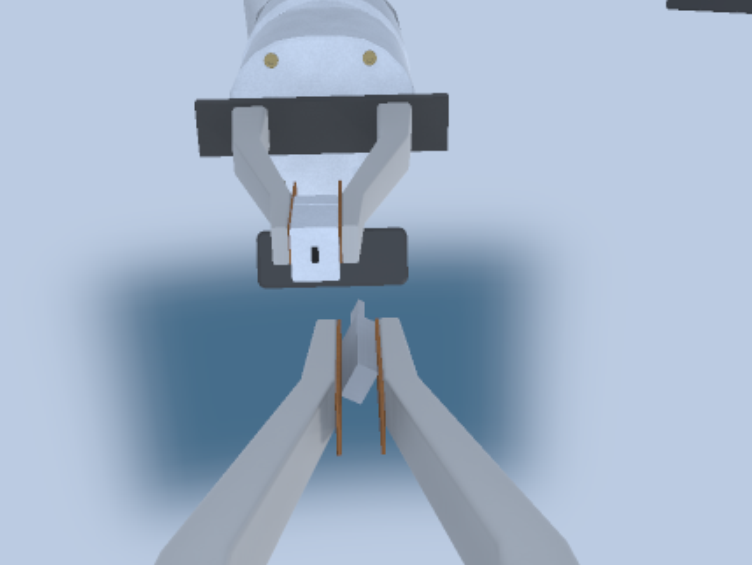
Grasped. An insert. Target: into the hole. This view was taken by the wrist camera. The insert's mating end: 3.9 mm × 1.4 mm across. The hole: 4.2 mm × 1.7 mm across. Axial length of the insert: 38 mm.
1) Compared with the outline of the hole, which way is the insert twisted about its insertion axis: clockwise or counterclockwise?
It's twisted clockwise.
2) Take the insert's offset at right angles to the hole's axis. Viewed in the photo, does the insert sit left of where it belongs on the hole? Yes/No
No
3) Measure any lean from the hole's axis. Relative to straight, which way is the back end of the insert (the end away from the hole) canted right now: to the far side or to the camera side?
Camera side
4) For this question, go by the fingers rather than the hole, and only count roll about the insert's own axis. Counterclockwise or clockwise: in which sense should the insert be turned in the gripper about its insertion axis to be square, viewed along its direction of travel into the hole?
Counterclockwise
